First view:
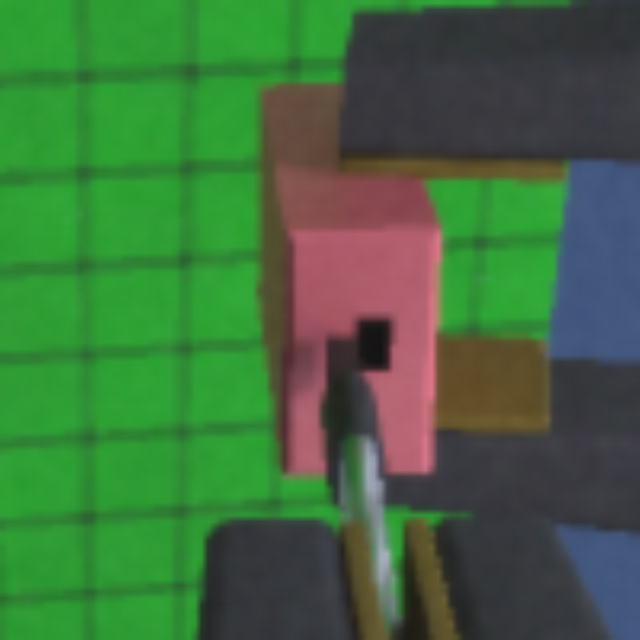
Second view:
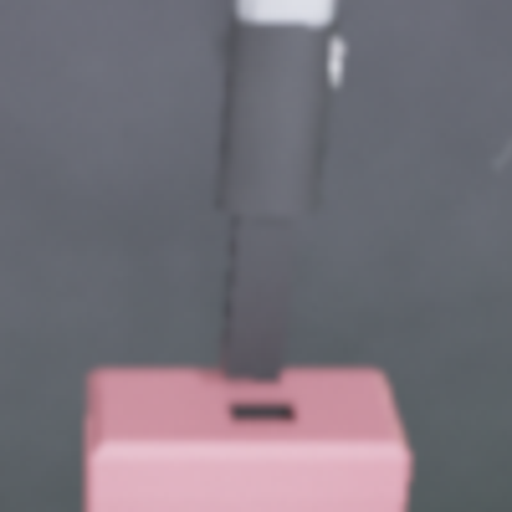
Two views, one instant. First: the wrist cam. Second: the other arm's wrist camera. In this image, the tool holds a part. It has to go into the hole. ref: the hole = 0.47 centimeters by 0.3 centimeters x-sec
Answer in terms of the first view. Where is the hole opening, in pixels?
[374, 344]
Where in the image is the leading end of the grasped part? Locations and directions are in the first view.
[340, 358]
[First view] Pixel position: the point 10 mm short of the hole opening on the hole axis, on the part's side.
[385, 389]
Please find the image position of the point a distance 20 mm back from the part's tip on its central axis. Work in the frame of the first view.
[353, 447]
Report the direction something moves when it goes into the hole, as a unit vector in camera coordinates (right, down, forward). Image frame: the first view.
[-0.02, -0.46, 0.89]
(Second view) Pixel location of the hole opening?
[262, 412]
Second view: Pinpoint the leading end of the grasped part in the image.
[251, 375]
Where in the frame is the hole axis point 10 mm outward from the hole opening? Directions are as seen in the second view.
[272, 281]
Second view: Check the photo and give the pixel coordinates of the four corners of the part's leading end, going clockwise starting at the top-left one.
[220, 368], [278, 369], [281, 383], [223, 382]
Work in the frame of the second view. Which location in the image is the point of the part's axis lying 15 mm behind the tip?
[270, 171]
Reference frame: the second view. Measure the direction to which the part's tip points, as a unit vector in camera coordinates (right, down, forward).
[-0.03, 0.84, 0.55]
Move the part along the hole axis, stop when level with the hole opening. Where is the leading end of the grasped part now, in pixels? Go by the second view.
[249, 394]
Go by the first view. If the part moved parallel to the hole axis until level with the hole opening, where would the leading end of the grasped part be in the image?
[339, 351]
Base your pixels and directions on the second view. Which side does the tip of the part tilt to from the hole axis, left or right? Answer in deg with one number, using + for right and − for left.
-1.3
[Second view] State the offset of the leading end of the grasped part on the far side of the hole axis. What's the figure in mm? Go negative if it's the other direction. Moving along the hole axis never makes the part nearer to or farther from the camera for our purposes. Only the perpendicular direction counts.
2.7
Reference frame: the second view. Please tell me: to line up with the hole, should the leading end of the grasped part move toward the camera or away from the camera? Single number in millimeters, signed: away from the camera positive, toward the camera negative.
-2.7
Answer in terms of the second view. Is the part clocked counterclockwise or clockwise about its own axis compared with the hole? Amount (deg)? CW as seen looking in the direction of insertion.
Can't tell exactly from this view: probably between 13.0 degrees clockwise and 17.0 degrees counterclockwise. I'd look again from closer, or from another side.
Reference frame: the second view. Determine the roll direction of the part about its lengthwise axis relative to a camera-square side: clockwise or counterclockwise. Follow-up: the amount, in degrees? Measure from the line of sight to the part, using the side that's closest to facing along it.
Unclear from this view: probably between 20.0 degrees clockwise and 22.0 degrees counterclockwise. I'd look again from closer, or from another side.
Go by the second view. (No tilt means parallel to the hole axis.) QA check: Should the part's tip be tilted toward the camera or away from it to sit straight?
The tip should be tilted 1.8° away from the camera.
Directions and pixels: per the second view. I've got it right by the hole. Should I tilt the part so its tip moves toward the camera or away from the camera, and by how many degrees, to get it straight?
Tip away from the camera, 1.8°
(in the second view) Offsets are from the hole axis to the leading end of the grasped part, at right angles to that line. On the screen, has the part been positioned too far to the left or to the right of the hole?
It has been positioned too far to the left.
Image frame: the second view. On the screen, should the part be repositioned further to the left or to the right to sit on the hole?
It should be repositioned further to the right.
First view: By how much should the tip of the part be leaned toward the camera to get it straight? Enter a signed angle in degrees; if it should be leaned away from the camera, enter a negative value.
1.8°
